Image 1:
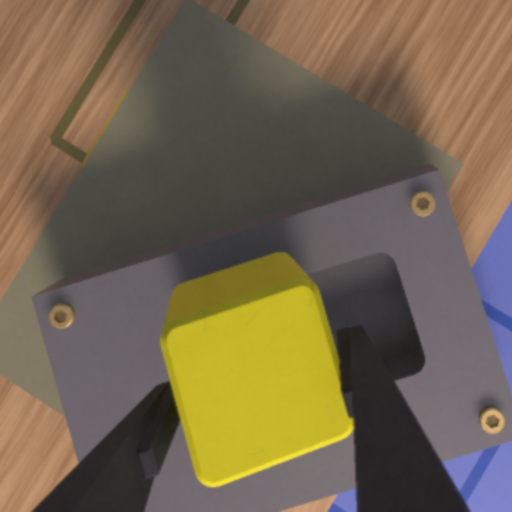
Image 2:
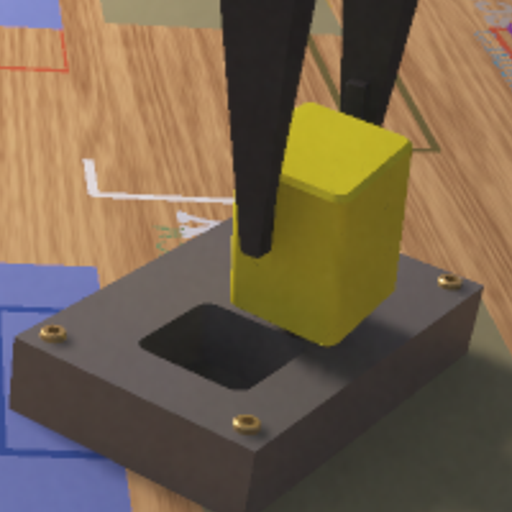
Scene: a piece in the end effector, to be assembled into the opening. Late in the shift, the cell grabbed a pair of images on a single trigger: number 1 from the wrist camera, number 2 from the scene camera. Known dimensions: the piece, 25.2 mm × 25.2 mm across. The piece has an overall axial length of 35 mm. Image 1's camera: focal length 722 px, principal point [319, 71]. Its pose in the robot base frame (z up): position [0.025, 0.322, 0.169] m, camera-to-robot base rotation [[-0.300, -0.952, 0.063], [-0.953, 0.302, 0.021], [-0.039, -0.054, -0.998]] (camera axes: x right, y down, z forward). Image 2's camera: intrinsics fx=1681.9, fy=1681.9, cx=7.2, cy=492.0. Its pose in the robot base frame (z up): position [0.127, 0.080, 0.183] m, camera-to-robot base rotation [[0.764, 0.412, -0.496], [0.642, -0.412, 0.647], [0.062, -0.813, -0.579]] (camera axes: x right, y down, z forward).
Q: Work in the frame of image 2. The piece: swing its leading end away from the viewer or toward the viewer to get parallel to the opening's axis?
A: toward
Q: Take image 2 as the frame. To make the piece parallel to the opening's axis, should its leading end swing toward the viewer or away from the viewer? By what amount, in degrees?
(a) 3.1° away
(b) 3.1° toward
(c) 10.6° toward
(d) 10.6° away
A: c
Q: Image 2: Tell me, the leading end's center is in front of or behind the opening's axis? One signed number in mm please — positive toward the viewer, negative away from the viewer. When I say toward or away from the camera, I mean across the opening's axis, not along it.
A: -13
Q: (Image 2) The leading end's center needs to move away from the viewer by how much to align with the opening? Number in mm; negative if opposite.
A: -13
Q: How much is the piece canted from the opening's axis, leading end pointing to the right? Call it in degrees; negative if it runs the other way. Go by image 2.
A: 5.1
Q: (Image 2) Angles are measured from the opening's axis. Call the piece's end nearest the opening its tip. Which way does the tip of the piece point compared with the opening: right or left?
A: Right
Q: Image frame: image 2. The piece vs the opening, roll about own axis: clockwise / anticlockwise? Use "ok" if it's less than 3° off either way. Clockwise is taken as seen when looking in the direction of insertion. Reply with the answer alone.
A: ok
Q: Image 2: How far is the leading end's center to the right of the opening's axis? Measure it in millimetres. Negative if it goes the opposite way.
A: 16
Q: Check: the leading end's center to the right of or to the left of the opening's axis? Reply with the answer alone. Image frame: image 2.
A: right
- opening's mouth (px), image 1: [350, 327]
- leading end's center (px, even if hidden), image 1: [246, 328]
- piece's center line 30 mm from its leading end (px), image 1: [257, 371]
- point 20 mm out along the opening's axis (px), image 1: [351, 360]
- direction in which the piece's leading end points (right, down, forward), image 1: [-0.15, 0.12, 0.98]
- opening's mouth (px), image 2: [223, 345]
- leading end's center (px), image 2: [312, 297]
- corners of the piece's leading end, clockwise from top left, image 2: [231, 304], [296, 248], [393, 289], [328, 349]
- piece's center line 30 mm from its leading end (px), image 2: [322, 171]
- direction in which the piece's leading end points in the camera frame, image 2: [0.06, 0.71, 0.70]
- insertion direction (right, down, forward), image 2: [-0.06, 0.81, 0.58]
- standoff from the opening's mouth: 6 mm
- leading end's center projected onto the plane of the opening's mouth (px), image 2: [306, 325]
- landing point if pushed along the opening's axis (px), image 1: [251, 319]
